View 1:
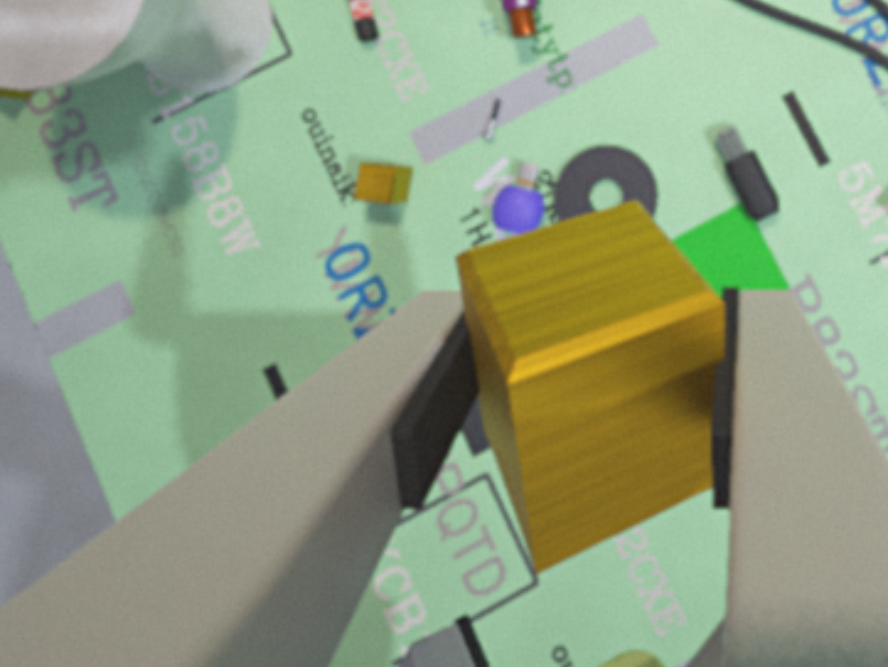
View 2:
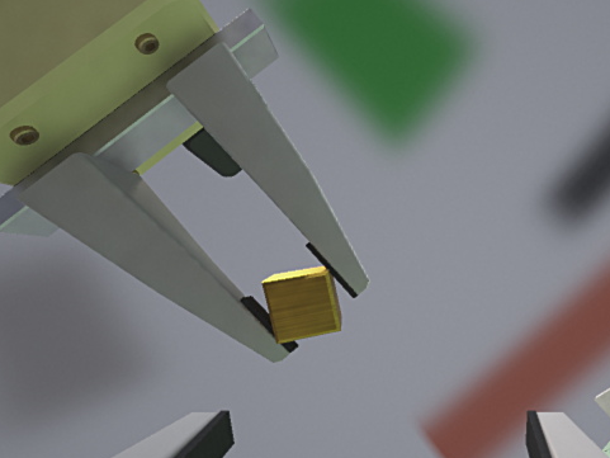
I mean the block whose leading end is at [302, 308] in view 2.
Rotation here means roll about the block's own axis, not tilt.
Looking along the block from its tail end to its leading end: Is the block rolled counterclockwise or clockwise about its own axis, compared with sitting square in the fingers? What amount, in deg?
31° counterclockwise
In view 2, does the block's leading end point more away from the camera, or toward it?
toward
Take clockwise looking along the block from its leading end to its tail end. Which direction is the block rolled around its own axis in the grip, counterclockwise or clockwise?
clockwise
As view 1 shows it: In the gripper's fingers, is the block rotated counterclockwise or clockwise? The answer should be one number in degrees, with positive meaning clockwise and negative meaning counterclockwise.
-31
